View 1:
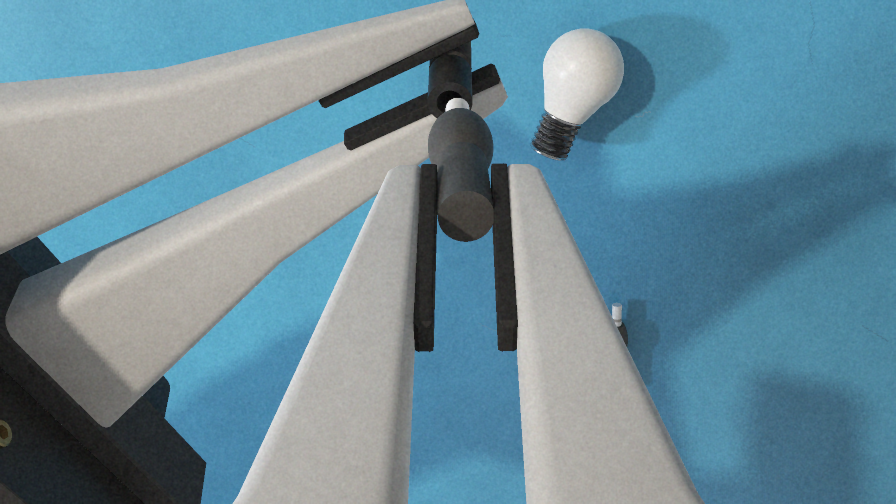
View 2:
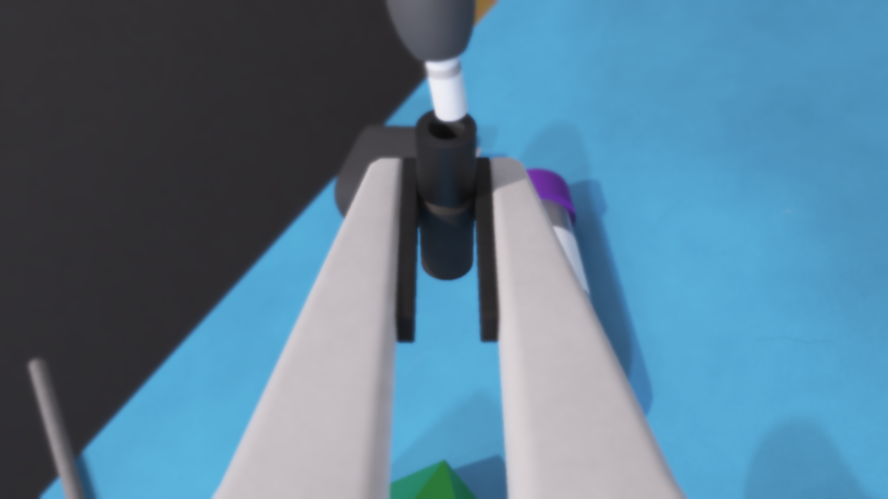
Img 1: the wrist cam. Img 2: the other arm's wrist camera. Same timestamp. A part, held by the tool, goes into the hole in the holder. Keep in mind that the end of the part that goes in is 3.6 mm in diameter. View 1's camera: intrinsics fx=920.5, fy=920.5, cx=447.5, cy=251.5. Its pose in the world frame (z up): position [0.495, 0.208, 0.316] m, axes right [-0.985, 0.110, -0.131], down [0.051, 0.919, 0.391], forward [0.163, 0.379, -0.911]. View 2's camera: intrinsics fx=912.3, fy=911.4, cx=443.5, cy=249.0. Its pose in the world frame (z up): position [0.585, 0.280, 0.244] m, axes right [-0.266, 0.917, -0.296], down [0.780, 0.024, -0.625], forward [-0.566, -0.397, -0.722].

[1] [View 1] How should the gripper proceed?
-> Tilt the part's rear end 10 degrees farther from the camera, pivoting on its tip. Move the part 1.2 mm left. Then slide it straight in.
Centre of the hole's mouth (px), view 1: (449, 102)
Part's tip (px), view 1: (457, 108)
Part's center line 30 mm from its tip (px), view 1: (464, 192)
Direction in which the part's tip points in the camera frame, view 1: [-0.02, -0.48, 0.88]
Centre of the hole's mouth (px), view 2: (446, 127)
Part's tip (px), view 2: (452, 111)
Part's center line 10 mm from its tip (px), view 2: (437, 32)
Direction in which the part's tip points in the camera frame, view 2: [0.15, 0.72, 0.68]
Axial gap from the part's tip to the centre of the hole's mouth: 1.4 mm
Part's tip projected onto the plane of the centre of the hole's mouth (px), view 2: (452, 121)
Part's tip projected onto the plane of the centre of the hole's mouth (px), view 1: (457, 103)
